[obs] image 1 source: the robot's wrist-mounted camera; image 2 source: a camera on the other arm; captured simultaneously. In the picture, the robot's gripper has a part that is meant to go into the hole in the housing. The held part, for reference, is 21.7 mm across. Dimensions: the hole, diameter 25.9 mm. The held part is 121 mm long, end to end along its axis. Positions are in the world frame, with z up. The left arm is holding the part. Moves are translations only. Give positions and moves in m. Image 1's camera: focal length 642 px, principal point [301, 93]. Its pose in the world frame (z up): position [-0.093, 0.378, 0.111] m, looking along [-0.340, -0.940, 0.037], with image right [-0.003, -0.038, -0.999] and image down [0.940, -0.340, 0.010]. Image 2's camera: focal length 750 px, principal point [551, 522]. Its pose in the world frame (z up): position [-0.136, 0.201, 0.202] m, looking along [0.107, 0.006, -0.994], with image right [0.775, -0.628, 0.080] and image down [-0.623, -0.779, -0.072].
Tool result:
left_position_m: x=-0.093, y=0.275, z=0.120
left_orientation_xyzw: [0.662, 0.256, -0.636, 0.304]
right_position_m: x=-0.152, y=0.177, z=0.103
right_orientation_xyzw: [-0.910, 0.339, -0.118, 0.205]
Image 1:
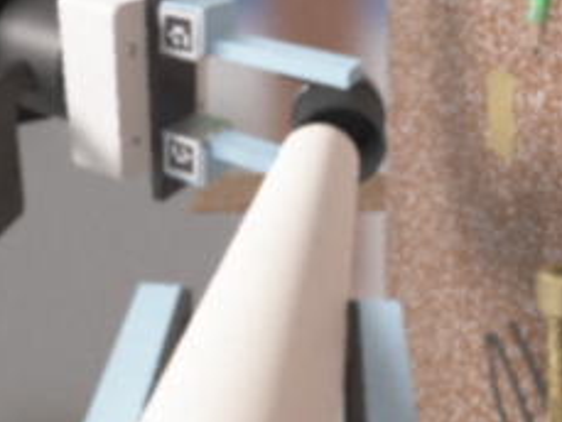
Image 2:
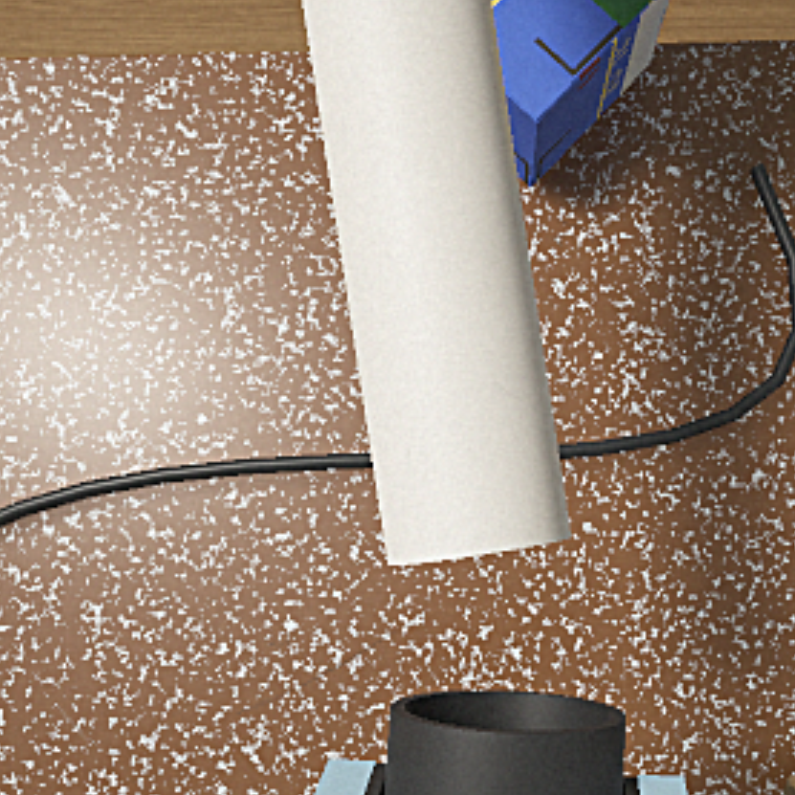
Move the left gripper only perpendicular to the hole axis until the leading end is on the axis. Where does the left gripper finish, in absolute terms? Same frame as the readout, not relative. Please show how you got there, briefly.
Now at x=-0.093, y=0.275, z=0.120
Move by x=0.003, y=-0.003, z=-0.006
x: -0.093 + 0.003 = -0.090
y: 0.275 - 0.003 = 0.272
z: 0.120 - 0.006 = 0.114
So: x=-0.090, y=0.272, z=0.114
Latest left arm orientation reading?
[0.662, 0.256, -0.636, 0.304]
